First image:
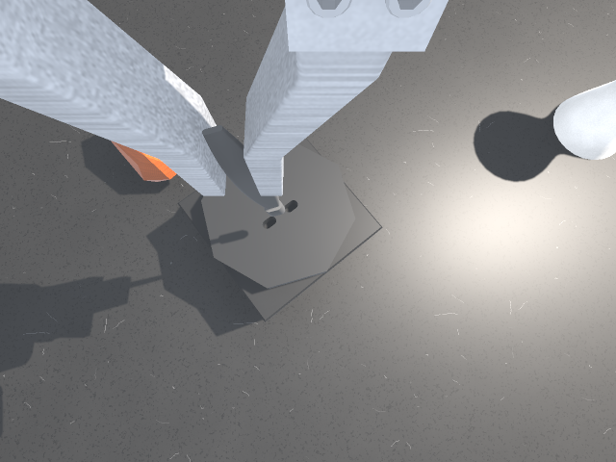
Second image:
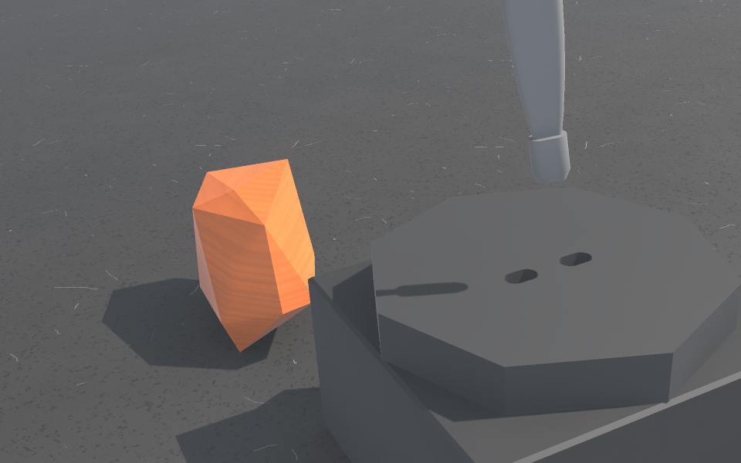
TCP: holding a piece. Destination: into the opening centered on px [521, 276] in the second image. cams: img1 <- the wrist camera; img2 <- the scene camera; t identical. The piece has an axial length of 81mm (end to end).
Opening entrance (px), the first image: (269, 222)
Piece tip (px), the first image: (277, 211)
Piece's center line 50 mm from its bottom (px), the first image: (248, 175)
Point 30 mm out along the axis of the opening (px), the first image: (263, 208)
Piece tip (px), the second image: (552, 179)
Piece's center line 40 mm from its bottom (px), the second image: (532, 9)
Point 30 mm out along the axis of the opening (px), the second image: (522, 164)
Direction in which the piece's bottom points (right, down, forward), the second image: [0.19, 0.88, 0.43]
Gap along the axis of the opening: 26.7 mm
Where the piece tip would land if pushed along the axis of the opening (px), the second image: (549, 279)
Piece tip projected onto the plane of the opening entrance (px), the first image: (281, 223)

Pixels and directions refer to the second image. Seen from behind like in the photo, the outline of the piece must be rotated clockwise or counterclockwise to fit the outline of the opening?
counterclockwise

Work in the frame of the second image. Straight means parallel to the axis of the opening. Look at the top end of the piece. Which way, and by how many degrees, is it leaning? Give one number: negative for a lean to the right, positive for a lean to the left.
+7°

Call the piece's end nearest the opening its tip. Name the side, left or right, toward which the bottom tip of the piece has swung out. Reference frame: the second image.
right

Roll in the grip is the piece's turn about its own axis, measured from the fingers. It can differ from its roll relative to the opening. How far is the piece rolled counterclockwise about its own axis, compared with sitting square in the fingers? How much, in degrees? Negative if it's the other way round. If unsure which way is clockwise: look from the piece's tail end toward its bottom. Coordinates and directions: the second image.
13

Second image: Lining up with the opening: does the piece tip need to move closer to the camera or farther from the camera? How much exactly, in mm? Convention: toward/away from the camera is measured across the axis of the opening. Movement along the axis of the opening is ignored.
Farther, 1.0 mm

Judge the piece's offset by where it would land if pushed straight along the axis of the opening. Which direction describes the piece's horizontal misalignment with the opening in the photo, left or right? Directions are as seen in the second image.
Right
